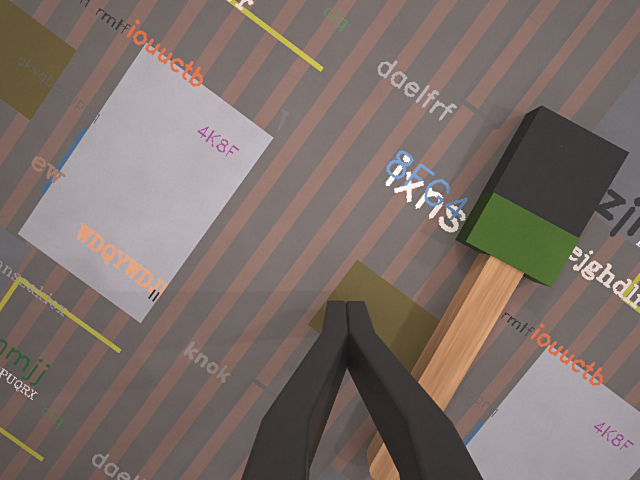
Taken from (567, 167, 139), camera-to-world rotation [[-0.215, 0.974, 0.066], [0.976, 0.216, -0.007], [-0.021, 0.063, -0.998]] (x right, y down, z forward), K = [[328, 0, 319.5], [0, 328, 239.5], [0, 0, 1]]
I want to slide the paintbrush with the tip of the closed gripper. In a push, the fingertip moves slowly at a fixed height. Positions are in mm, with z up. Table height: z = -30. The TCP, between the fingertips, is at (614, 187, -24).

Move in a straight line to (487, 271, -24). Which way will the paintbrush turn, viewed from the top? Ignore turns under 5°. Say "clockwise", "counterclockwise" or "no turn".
clockwise

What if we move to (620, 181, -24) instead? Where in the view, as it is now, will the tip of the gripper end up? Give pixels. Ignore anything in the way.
(331, 329)

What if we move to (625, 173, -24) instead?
(314, 334)
